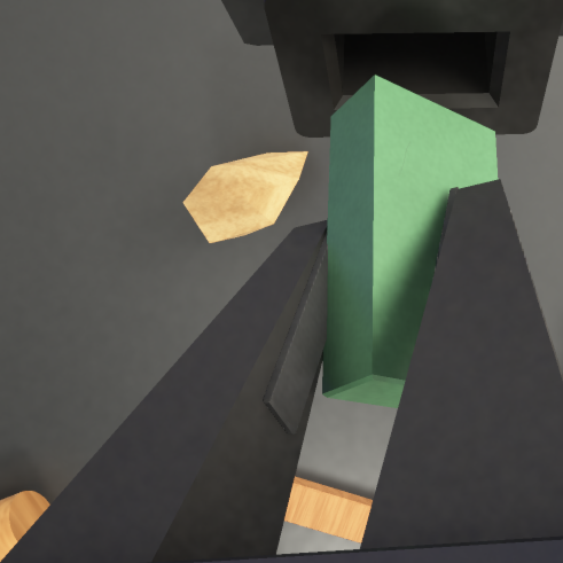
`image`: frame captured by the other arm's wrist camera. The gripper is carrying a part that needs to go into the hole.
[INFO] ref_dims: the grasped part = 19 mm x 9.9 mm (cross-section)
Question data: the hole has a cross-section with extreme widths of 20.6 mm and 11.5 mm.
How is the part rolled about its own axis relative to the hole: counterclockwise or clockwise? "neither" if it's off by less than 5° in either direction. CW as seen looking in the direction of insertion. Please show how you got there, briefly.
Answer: Across its tip, its midline runs from (354, 94) to (468, 144)
Matched to the hole, that would run from (344, 122) to (485, 120)
So it's rolled about 37° clockwise
Answer: clockwise
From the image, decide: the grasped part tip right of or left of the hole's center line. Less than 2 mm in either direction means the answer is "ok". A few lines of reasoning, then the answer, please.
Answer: Tip at (414, 121), hole at (416, 73)
Gap along the axis ≈ 7.7 mm
Pushed straight in, it lands at (413, 73)
Its miss has a component of 2.5 px left
Scale that way ≈ 7.53 px/mm
Offset = 2.5 / 7.53 = 0.3 mm
Answer: ok
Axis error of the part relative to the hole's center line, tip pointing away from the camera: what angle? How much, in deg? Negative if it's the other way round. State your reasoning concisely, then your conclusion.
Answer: If it were straight, the part would be seen about 52° from end-on
It's seen about 55° from end-on
Its back end leans 55 - 52 = 3° farther from the camera, so its tip points closer to the camera
Answer: -3
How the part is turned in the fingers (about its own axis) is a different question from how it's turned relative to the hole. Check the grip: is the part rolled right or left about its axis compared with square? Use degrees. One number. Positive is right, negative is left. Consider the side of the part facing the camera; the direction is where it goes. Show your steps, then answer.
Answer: Across its tip, its midline runs from (354, 94) to (468, 144)
Square in the fingers, that would run from (385, 78) to (439, 157)
So it's rolled about 31° left
Answer: -31
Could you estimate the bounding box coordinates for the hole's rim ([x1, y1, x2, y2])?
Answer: [333, 40, 497, 103]
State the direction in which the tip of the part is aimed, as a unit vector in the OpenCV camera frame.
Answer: [-0.01, -0.94, 0.33]
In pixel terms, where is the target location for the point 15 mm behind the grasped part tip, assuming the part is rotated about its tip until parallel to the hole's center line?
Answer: (416, 223)
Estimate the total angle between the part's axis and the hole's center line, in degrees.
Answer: 3
